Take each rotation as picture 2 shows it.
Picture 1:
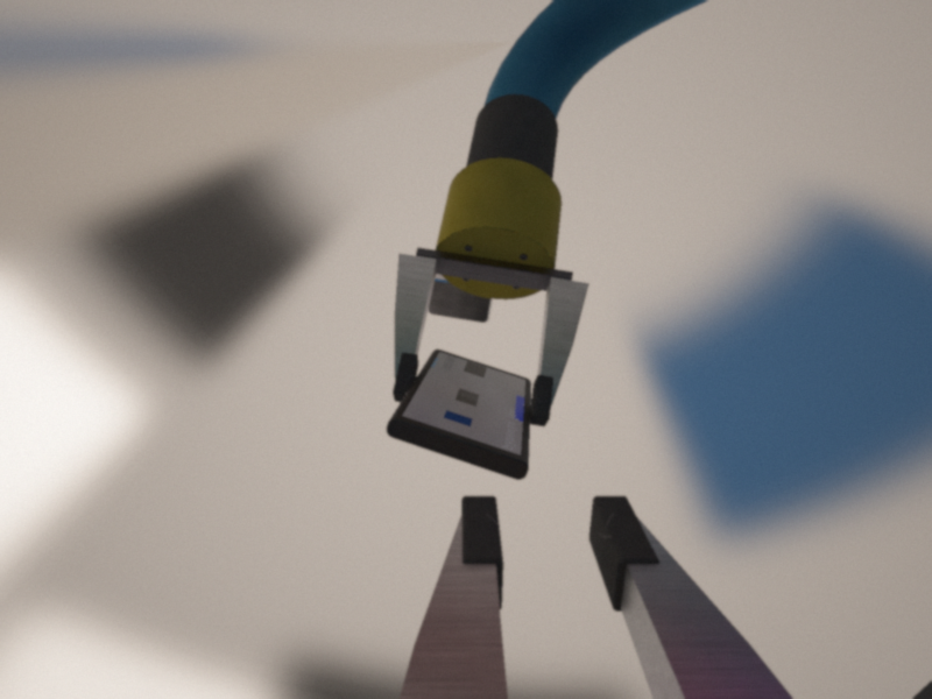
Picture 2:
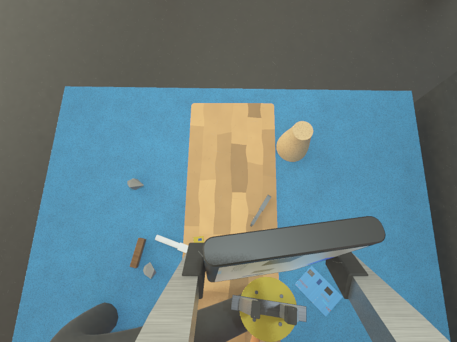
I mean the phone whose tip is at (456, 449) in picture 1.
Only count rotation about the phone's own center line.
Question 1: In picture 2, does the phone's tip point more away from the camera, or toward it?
Away

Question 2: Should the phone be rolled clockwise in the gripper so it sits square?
Yes

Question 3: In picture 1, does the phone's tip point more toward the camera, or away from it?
Toward

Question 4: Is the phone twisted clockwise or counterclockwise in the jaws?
Counterclockwise
